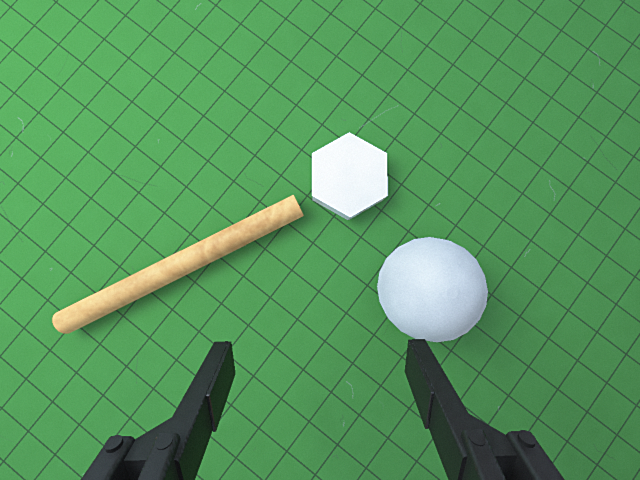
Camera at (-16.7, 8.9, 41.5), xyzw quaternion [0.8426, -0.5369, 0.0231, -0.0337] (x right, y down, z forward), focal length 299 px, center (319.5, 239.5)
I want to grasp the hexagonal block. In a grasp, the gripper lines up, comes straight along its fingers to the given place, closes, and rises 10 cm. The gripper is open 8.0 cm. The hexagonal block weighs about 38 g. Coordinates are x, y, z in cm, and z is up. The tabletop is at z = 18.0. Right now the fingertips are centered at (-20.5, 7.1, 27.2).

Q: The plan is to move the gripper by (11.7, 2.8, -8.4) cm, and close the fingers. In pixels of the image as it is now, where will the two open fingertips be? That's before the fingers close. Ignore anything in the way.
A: (299, 167) and (402, 166)

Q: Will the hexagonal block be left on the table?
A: No
